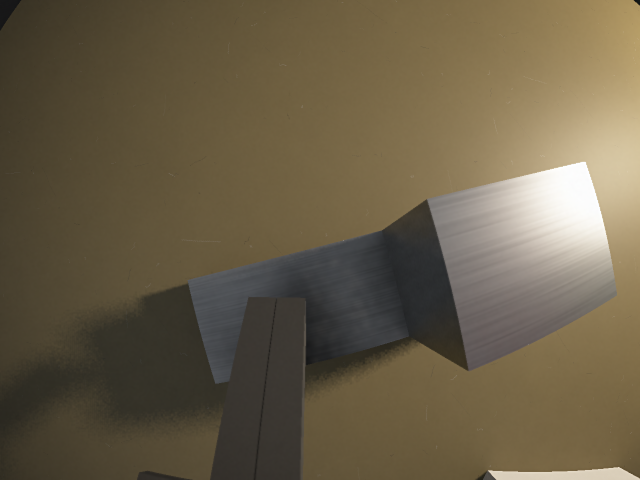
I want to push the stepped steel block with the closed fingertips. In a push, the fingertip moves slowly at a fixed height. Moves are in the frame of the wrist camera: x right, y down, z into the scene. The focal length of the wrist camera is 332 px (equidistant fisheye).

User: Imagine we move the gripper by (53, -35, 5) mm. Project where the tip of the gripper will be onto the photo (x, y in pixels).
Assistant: (448, 197)

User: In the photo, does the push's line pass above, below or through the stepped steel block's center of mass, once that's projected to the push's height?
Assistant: Above it

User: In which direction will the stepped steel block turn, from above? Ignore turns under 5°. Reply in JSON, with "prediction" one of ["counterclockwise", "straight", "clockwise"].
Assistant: {"prediction": "clockwise"}

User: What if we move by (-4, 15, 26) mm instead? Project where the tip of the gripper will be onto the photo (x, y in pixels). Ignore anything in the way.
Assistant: (278, 337)

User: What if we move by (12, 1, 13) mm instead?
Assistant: (319, 309)
